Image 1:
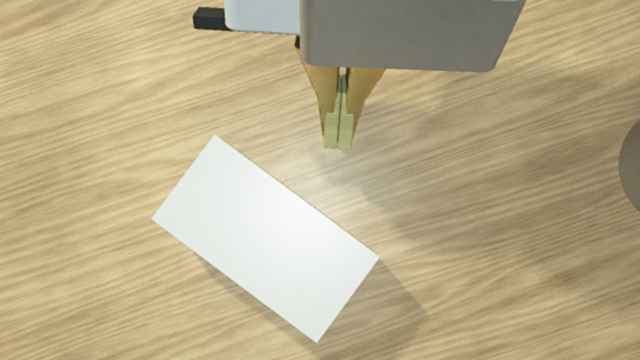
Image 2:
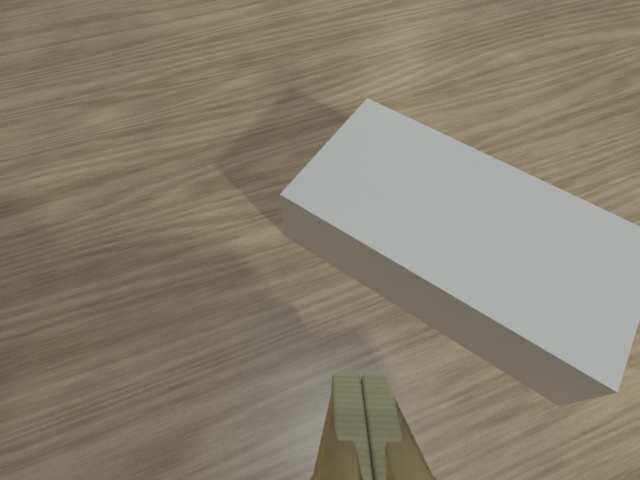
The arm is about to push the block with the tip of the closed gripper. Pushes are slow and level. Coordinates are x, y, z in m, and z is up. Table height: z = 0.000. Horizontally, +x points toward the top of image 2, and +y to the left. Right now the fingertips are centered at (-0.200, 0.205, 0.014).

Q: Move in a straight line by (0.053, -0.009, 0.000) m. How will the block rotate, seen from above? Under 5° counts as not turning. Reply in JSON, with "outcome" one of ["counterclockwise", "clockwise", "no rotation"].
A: {"outcome": "clockwise"}
